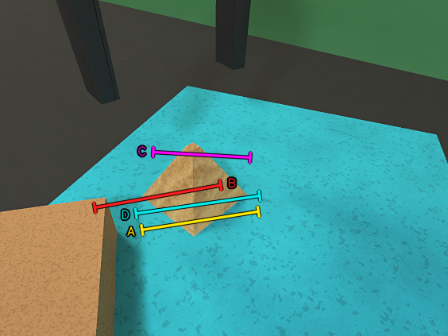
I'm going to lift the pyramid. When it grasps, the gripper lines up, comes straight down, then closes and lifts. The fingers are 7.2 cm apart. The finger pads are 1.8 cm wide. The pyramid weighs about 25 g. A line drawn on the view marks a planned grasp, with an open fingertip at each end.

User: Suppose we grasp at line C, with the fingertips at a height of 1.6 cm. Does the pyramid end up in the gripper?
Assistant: No.
